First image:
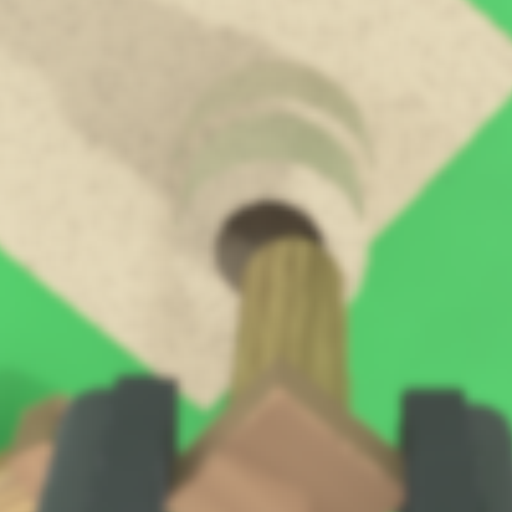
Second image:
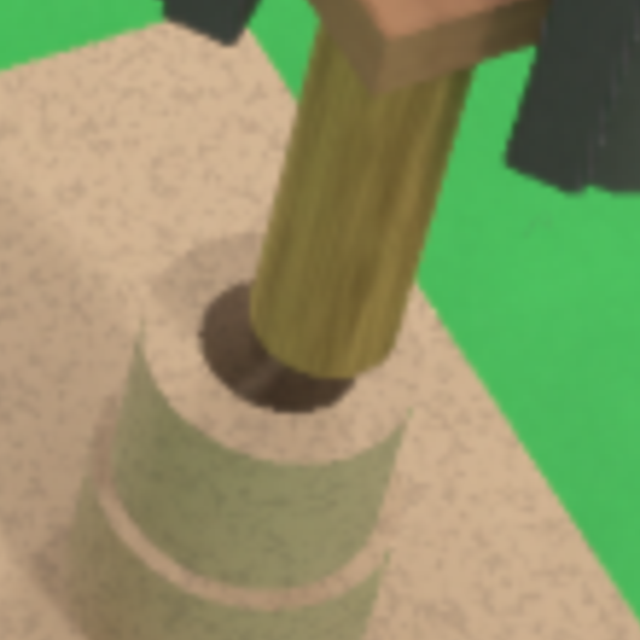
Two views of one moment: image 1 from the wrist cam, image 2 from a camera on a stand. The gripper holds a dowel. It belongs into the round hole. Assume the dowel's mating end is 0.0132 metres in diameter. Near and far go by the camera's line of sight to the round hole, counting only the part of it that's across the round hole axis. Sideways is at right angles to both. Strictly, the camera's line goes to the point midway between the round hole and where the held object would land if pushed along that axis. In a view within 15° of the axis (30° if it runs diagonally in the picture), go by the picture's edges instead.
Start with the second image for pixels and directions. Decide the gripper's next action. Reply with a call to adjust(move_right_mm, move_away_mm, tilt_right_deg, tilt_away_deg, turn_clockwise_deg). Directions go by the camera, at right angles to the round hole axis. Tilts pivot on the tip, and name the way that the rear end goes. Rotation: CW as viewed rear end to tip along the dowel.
adjust(-3.0, 1.8, 0, 0, 0)
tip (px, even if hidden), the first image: (293, 283)
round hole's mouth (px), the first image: (269, 252)
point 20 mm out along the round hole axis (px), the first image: (266, 313)
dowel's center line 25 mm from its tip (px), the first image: (290, 367)
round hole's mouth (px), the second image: (280, 345)
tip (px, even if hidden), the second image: (321, 325)
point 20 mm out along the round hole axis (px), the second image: (315, 216)
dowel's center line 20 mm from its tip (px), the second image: (357, 192)
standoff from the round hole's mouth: 0.72 cm
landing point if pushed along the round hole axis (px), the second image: (308, 371)
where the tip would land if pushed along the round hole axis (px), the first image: (294, 262)

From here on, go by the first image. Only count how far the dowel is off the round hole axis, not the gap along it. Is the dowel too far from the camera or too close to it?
Too far from the camera, by 1.3 mm.

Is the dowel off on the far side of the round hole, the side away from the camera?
Yes
